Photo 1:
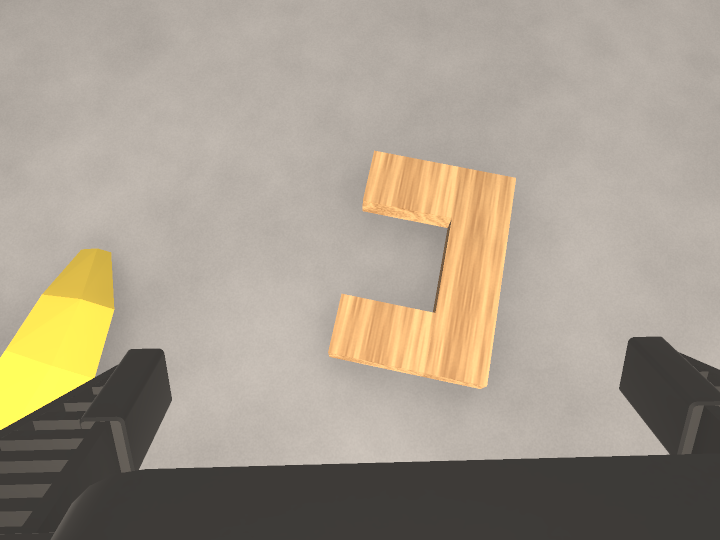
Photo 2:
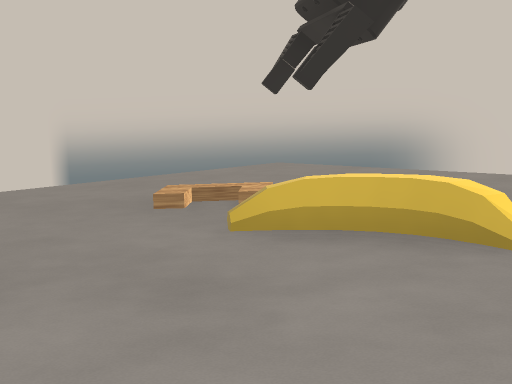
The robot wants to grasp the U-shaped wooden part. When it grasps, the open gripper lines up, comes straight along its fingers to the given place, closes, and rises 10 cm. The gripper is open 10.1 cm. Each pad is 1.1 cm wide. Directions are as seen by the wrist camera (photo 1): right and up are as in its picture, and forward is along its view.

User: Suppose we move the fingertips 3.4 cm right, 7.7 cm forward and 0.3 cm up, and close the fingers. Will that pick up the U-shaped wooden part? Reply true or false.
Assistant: false

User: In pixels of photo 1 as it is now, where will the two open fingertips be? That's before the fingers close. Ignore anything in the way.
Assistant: [335, 327] and [615, 320]

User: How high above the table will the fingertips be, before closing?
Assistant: 0.9 cm

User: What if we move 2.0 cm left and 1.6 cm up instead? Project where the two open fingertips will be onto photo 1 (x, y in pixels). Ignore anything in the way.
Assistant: [79, 304] and [534, 294]

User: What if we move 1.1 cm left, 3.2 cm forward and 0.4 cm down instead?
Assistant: [167, 366] and [530, 358]
